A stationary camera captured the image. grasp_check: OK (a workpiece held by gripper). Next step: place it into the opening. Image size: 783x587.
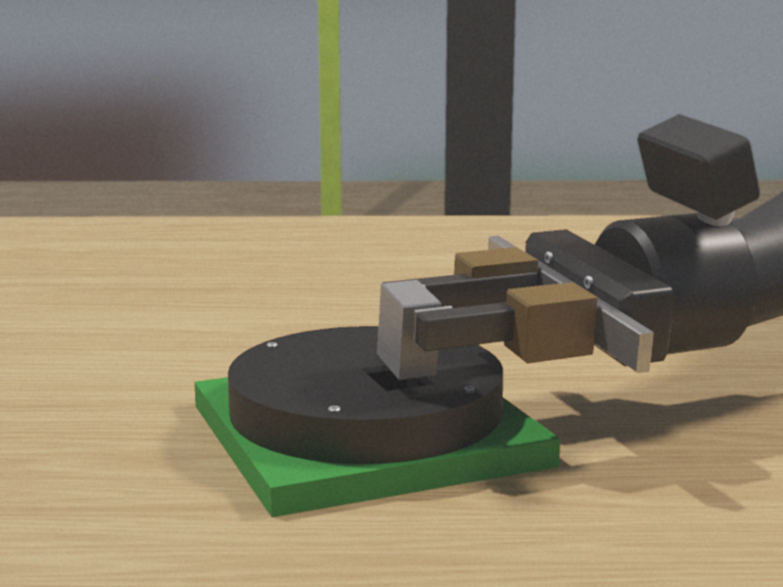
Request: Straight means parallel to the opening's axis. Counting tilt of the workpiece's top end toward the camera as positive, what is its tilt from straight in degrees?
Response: 7°

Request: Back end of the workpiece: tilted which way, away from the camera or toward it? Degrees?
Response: Toward the camera, 7°

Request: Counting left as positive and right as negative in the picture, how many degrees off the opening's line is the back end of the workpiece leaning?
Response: -3°

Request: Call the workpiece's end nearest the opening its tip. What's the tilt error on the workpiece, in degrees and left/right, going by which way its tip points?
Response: 3° left

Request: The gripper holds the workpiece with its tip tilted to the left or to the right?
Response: The tip is tilted to the left.

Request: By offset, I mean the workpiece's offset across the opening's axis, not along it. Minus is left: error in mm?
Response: 3.7 mm

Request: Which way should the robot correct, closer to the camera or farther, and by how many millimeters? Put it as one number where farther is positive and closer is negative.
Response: +10.4 mm

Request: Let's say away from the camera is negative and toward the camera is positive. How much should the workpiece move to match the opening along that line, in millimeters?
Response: -10.4 mm
